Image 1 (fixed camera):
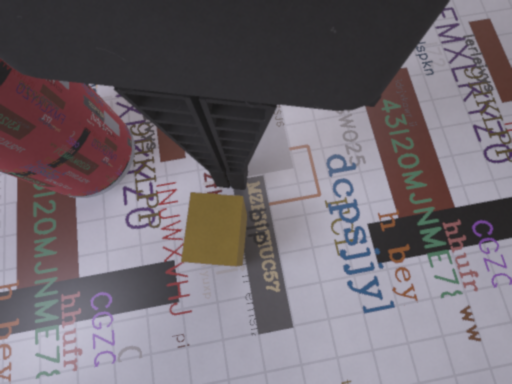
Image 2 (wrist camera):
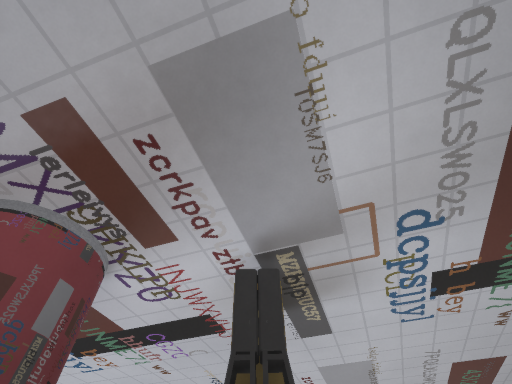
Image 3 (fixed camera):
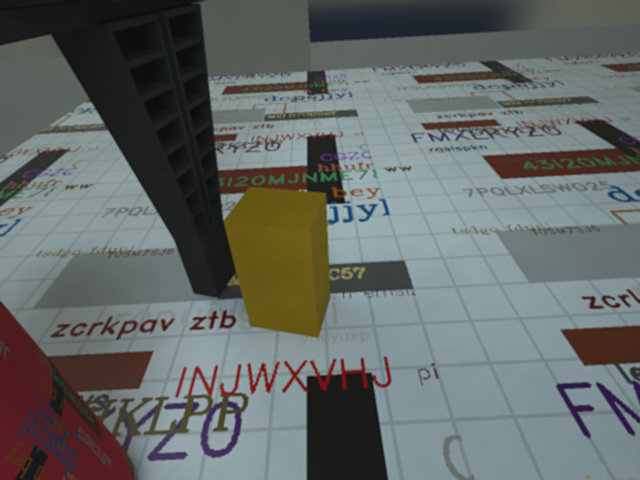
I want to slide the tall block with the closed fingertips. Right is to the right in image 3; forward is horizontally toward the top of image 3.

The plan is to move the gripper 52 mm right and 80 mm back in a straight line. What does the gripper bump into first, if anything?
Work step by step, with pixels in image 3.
Path of the gripper's tip: (215, 281) to (324, 455)
Height above the table: 11 mm to 11 mm
After 21 mm, a finger hits the tall block at (237, 204).
Answer: The tall block
